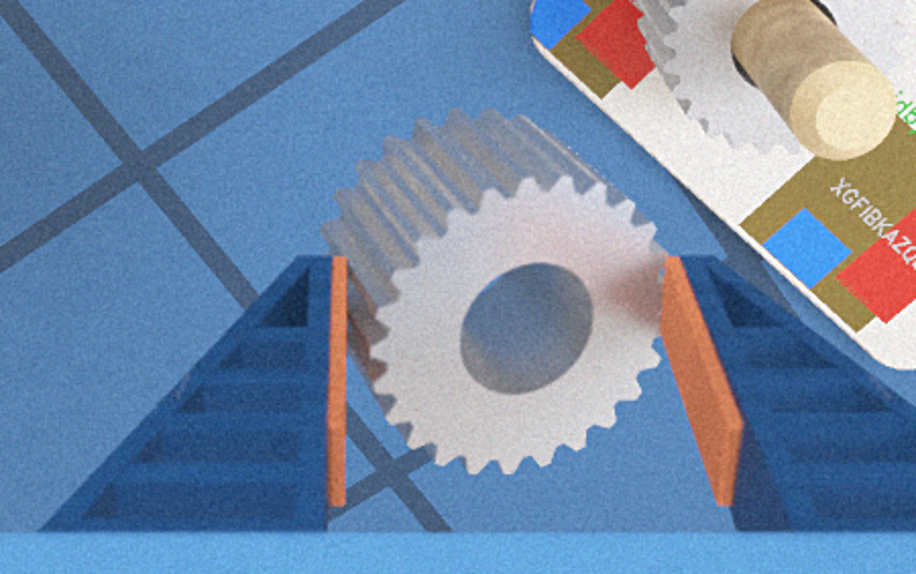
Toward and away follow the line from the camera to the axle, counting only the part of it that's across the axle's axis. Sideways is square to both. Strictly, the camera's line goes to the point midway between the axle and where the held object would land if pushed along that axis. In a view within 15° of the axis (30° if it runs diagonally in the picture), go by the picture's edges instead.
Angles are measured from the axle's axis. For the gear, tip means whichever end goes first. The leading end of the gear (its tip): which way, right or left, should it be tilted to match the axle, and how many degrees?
Right, 16.0°
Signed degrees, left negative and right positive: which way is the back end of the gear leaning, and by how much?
+16.0°
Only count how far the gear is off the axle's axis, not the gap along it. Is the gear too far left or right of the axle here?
left
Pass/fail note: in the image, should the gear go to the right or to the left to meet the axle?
To the right
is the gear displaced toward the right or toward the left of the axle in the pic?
toward the left
